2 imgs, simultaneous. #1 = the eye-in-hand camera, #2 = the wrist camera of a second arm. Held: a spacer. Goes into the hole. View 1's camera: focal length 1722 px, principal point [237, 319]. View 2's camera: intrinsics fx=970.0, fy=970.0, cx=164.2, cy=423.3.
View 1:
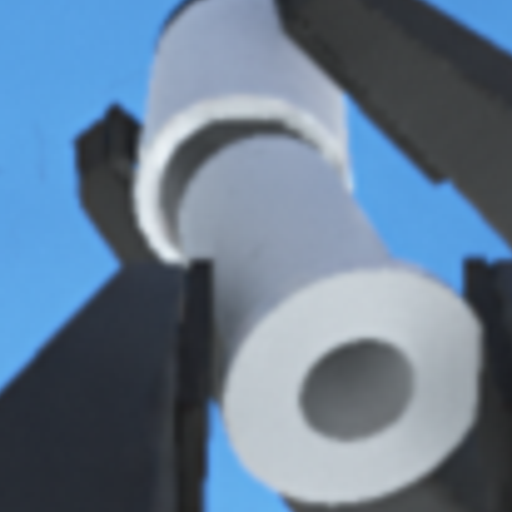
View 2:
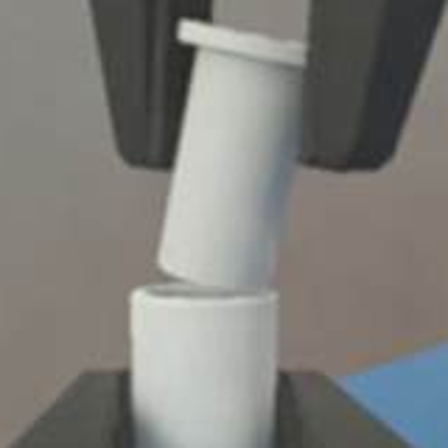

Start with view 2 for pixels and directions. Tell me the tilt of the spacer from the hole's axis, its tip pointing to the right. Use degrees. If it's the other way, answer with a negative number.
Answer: -11
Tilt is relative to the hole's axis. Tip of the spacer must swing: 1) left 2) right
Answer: 2
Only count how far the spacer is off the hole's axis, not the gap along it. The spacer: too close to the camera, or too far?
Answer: Too close
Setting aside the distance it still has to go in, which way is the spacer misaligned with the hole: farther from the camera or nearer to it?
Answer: Nearer
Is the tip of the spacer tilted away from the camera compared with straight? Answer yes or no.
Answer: yes
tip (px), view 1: [262, 214]
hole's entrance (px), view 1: [243, 197]
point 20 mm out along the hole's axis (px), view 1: [240, 314]
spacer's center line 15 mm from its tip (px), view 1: [308, 299]
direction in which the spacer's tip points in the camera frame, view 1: [-0.23, -0.50, 0.84]
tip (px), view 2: [213, 272]
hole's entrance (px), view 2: [204, 291]
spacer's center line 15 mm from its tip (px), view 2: [239, 155]
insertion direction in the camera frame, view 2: [0.00, 0.97, 0.25]
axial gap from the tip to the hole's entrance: 2.6 mm
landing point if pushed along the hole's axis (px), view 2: [213, 292]
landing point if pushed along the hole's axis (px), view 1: [262, 200]
